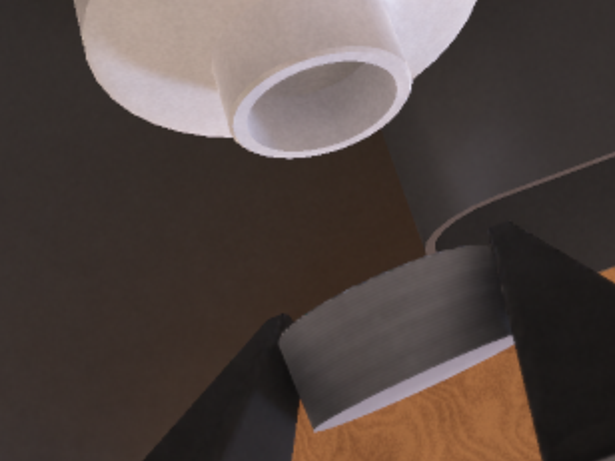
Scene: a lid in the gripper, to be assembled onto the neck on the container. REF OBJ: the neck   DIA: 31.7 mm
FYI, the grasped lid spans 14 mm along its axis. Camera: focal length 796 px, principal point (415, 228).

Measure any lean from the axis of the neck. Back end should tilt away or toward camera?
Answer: toward

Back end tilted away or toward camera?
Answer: away

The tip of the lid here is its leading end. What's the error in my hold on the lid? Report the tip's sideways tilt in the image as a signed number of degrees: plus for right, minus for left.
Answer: -5°

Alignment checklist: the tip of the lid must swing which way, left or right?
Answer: right
